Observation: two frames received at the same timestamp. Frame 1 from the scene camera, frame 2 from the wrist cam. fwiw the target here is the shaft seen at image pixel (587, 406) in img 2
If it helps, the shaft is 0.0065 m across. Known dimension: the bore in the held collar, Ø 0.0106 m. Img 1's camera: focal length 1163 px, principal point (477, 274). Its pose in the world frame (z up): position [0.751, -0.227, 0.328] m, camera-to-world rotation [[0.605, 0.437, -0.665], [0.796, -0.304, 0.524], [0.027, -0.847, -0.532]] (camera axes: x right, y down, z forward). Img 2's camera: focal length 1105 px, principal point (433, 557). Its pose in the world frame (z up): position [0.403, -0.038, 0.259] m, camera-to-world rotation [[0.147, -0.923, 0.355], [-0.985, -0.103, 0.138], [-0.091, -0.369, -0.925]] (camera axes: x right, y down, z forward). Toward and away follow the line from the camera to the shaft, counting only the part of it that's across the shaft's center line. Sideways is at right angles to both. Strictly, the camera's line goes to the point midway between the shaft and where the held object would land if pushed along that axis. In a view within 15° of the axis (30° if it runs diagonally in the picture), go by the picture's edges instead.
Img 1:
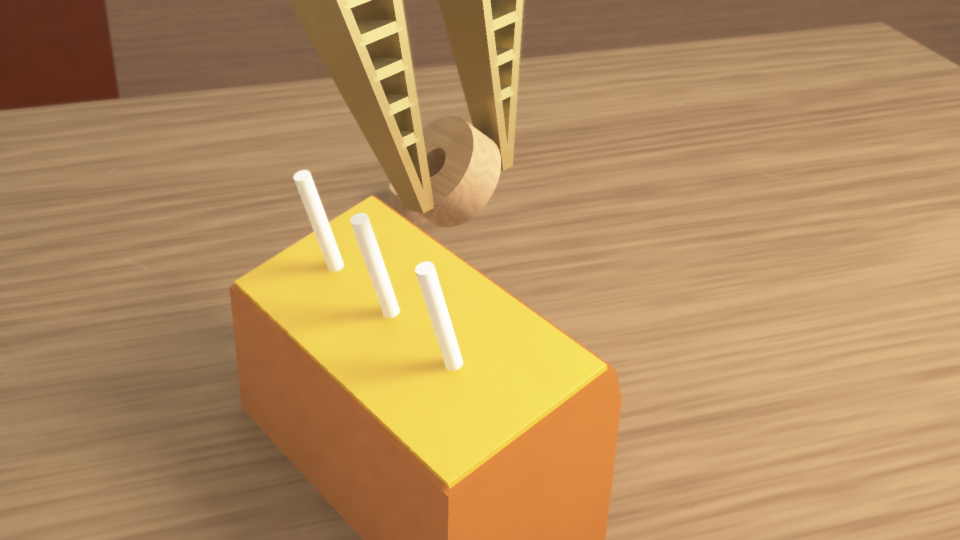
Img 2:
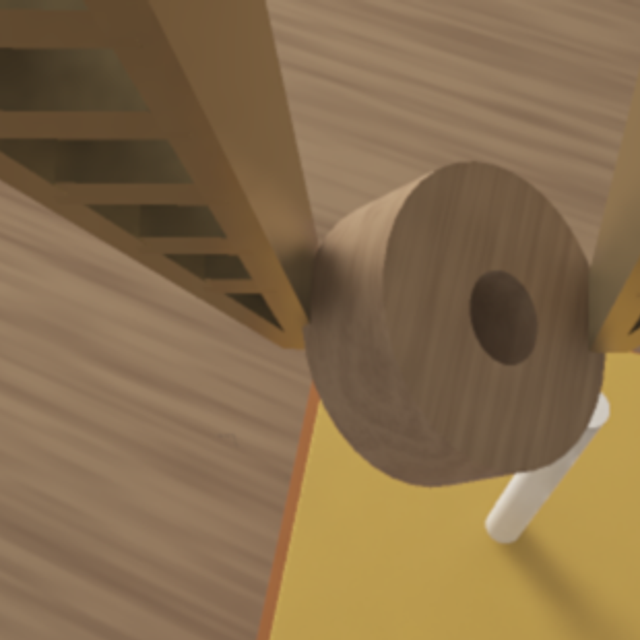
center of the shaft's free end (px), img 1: (424, 268)
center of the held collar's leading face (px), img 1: (462, 181)
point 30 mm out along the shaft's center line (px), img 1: (403, 199)
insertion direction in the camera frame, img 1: [0.20, 0.73, 0.66]
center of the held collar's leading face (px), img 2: (419, 345)
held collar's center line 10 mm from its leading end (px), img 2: (476, 327)
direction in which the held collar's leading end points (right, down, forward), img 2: [-0.66, 0.07, 0.75]
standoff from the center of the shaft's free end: 0.0171 m
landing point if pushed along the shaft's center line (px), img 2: (397, 409)
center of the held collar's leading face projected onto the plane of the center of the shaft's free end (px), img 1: (472, 219)
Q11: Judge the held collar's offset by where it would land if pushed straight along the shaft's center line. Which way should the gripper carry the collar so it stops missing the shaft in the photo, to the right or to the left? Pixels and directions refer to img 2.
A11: It should carry it to the right.
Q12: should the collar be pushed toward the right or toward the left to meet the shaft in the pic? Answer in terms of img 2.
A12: toward the right
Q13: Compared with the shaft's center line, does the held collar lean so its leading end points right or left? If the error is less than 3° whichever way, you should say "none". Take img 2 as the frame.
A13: left
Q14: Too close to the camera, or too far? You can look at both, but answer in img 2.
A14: Too close.
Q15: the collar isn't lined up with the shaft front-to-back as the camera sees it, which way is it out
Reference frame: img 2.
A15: forward, toward the camera
